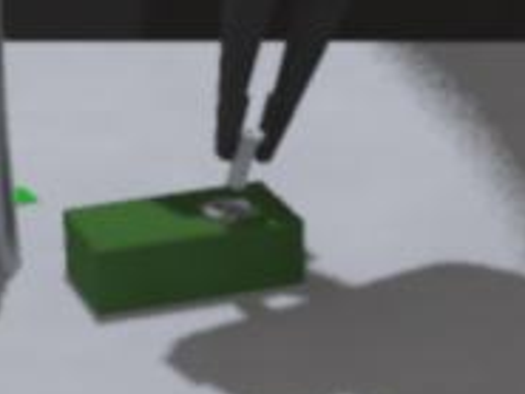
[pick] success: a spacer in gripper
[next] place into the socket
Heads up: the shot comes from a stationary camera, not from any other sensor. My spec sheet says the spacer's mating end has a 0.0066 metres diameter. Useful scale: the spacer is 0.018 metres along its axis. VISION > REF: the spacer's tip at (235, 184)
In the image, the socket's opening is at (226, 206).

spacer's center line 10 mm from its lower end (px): (243, 154)
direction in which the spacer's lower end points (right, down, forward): [-0.20, 0.82, 0.54]
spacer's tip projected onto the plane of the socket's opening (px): (235, 205)
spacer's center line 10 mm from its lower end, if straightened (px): (234, 153)
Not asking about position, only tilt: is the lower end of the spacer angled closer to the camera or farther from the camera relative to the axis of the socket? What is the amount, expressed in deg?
Unclear from this view: probably between 12 degrees closer and 22 degrees farther. I'd look again from closer, or from another side.
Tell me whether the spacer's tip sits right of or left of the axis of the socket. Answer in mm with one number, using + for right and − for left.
3.0
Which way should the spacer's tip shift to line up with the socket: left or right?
left
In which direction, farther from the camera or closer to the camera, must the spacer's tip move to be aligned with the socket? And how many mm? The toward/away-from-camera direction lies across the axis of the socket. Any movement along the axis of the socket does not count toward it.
Unclear from this view: somewhere between 10.0 mm closer and 2.0 mm farther. A closer look or another angle would help.
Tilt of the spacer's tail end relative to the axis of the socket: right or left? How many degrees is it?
16 degrees right
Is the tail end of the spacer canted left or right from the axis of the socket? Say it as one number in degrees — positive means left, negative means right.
-16
